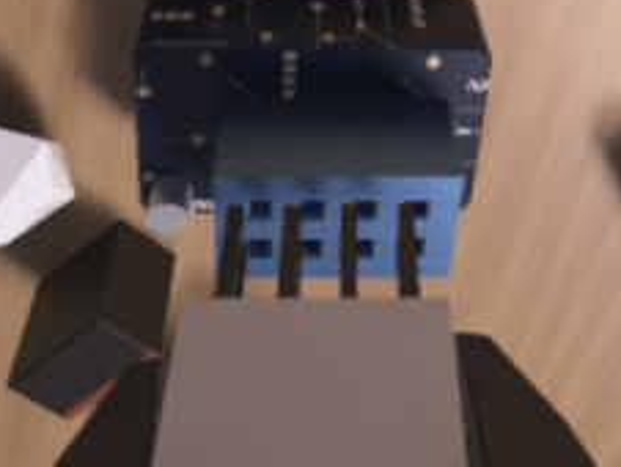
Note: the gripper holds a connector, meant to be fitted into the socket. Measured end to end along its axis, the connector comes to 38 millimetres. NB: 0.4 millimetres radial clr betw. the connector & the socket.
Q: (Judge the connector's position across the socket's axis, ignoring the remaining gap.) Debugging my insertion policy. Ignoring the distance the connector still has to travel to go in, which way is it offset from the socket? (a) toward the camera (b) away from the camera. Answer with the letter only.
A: a

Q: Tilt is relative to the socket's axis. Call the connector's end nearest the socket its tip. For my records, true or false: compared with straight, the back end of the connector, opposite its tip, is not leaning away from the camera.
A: False

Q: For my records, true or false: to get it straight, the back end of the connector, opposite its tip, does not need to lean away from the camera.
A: True

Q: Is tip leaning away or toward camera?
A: toward

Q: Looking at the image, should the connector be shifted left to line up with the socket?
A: No

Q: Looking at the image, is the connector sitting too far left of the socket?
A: Yes

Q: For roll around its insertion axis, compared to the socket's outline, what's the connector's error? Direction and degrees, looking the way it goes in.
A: Counterclockwise 4°

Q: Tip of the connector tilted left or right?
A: Right
